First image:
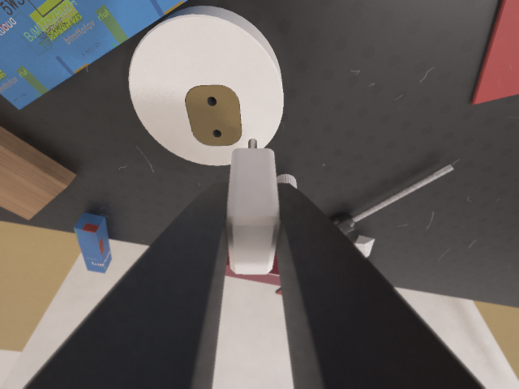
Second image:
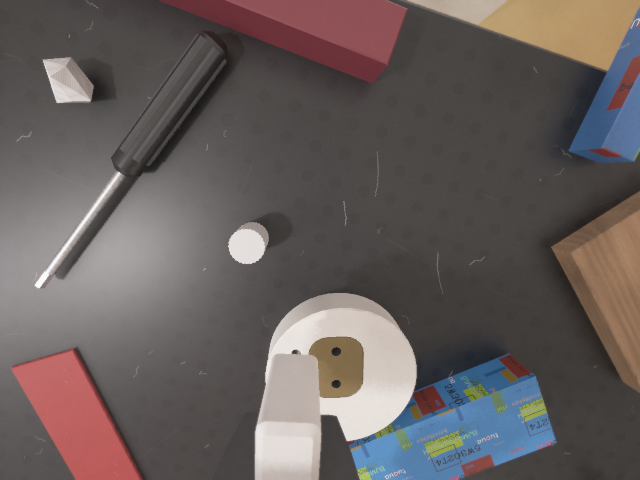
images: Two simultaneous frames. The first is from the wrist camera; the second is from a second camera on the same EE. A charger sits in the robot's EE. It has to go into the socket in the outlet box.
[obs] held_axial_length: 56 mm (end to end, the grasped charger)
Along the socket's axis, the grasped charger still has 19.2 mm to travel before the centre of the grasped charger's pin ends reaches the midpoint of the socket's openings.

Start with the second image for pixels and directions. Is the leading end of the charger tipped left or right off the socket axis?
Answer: right
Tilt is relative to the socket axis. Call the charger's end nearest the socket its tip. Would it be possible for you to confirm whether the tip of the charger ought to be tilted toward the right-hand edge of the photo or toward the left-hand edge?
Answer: It ought to be tilted toward the left-hand edge.
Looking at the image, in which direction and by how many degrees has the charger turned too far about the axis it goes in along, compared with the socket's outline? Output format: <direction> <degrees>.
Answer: clockwise 4
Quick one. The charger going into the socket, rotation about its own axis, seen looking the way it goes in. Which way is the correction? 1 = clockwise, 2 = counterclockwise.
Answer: 2
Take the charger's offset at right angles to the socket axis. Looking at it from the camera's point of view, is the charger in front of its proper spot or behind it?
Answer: front
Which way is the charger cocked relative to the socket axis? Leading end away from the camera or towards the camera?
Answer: away
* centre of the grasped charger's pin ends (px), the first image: [252, 156]
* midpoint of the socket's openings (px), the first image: [214, 118]
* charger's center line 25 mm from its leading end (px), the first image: [252, 192]
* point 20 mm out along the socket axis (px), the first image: [208, 138]
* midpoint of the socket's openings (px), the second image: [336, 368]
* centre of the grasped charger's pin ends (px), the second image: [295, 372]
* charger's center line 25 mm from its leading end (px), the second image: [292, 412]
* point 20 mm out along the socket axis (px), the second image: [341, 395]
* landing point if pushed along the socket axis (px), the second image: [295, 349]
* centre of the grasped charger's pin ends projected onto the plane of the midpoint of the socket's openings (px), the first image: [253, 136]
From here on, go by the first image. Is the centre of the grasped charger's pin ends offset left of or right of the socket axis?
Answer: right
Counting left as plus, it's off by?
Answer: -23 mm
